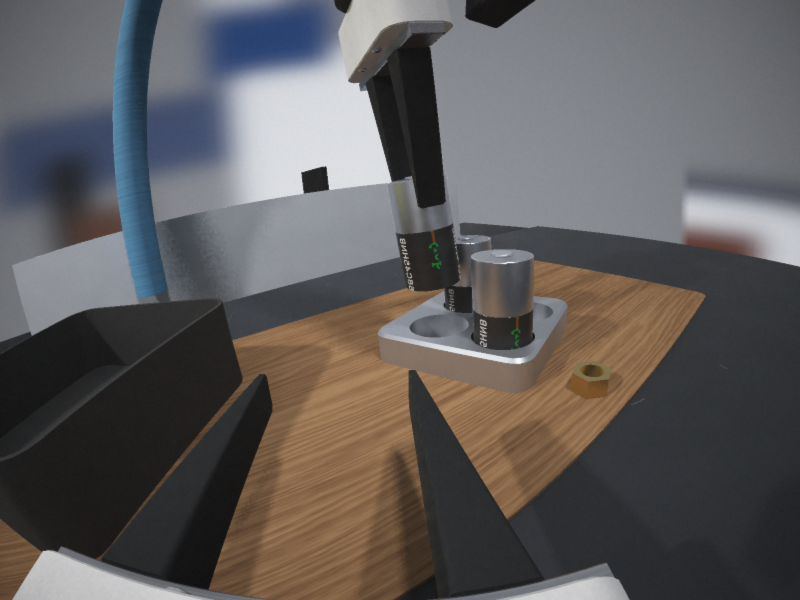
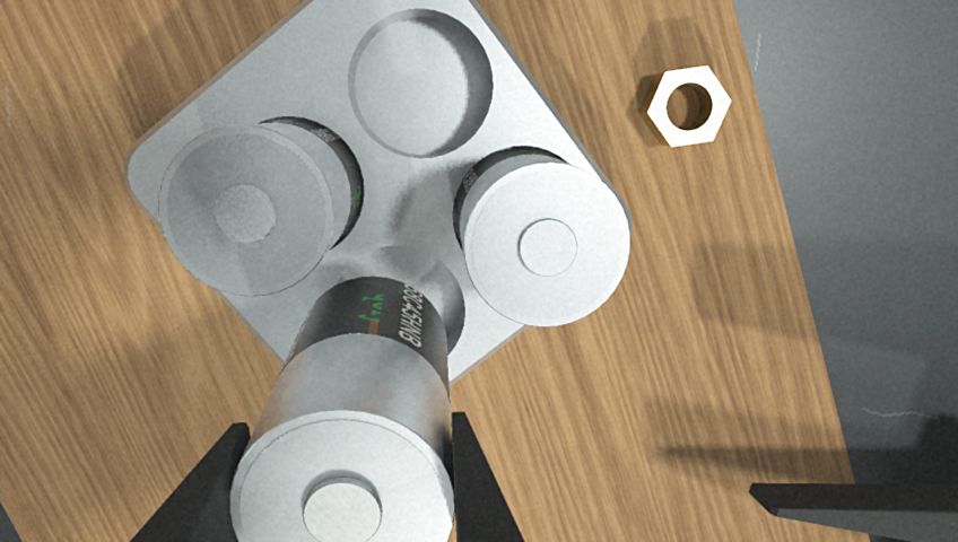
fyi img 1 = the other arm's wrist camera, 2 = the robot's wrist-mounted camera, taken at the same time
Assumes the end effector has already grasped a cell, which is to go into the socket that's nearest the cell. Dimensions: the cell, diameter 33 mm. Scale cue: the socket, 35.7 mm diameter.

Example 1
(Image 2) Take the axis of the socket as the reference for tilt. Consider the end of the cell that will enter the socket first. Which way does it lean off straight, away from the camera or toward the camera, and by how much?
Toward the camera, 5°
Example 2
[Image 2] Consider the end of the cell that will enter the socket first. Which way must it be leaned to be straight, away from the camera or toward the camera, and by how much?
Away from the camera, 5°
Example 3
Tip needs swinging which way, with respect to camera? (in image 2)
Away from the camera.
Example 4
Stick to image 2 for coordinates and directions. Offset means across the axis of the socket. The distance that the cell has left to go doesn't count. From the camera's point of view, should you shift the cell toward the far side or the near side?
The near side
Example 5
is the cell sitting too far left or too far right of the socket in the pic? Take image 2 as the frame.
too far left
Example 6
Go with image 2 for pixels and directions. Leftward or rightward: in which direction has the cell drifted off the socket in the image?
Leftward
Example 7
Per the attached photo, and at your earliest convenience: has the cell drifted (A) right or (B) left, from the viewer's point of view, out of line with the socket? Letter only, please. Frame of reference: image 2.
B
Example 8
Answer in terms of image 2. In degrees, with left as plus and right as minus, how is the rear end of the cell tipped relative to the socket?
-2°
